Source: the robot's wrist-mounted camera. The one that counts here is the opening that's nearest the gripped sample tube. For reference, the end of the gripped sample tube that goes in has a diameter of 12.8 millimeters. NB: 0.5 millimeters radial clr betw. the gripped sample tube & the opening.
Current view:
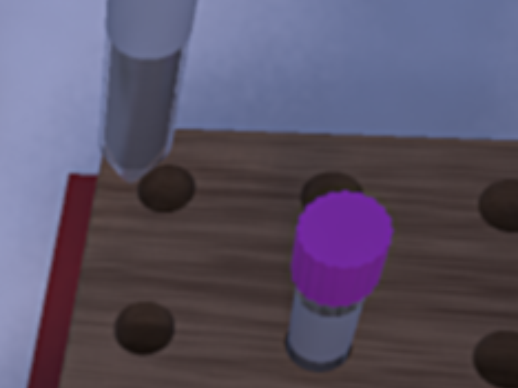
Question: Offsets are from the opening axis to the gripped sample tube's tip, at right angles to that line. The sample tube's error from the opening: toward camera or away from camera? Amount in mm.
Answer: Away from camera, 5.8 mm.

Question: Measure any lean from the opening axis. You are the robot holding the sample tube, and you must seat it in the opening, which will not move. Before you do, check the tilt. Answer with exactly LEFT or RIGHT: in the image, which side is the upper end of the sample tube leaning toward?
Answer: RIGHT

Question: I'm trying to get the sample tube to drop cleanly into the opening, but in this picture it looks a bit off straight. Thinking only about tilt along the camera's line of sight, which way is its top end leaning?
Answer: Toward the camera

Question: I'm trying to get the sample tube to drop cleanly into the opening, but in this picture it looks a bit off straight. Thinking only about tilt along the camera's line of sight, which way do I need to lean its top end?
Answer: Away from the camera

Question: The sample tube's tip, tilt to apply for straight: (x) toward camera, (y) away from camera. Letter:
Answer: x
